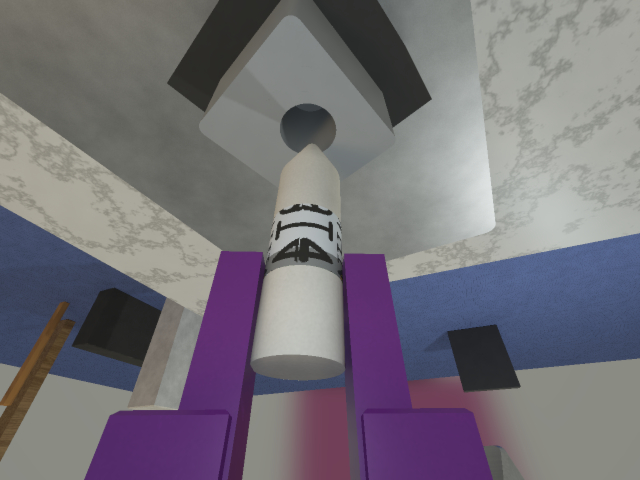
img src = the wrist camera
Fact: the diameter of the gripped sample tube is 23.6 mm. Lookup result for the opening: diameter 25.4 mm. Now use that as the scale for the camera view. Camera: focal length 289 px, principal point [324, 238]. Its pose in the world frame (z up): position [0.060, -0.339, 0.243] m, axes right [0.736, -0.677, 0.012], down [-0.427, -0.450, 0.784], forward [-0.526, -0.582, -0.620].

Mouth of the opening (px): [308, 131]
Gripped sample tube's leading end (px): [312, 149]
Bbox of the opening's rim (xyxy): [279, 103, 336, 154]
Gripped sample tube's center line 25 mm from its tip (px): [309, 187]
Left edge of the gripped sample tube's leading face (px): [305, 149]
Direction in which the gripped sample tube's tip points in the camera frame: [0.01, -0.78, 0.62]
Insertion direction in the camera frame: [-0.01, -0.78, 0.62]
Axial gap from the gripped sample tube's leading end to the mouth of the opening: 7.9 mm
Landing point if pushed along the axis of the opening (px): [312, 139]
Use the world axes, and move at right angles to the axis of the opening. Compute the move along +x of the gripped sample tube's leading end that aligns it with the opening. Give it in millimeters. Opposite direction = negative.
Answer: 1.5
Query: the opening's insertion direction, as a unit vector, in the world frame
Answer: [0.00, 0.00, -1.00]
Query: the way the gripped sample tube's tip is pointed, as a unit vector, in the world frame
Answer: [0.02, -0.02, -1.00]
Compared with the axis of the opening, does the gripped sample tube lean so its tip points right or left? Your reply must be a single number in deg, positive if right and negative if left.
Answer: 1.4
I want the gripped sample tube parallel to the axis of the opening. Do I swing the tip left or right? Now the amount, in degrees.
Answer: 1.4° left
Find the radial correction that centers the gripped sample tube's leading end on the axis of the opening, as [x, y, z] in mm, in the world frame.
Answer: [1.5, 4.3, 0.0]
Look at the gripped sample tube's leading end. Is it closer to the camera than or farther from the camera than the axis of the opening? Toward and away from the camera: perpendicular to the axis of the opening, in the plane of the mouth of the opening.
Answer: Farther
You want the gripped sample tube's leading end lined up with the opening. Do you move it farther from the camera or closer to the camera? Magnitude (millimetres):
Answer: 4.0 mm closer
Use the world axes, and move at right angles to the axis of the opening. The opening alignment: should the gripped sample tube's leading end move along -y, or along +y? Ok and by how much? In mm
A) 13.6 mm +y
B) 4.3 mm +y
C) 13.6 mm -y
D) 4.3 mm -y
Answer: B
